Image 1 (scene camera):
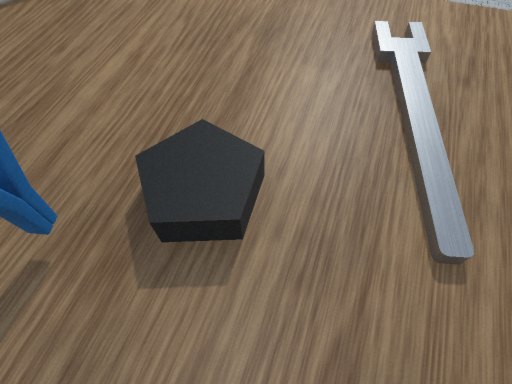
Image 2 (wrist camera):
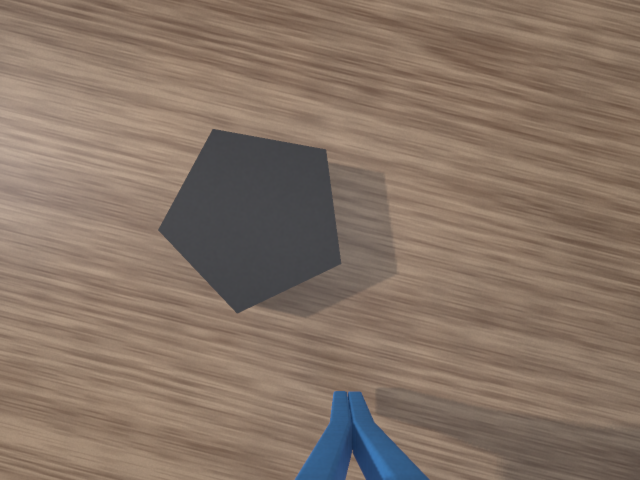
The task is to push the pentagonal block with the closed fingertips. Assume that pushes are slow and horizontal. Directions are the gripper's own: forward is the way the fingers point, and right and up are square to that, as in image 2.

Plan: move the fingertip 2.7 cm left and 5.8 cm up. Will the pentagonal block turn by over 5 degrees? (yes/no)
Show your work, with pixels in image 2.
The push goes from (347, 406) to (280, 262).
In image 2, it goes mostly up.
The center of mass is at (259, 218).
The push's line passes through the center of mass.
Pushing up, through the center of mass, slides it with almost no turn.
Answer: no

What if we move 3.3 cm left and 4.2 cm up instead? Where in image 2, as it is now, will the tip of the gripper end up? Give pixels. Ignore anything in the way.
(267, 303)
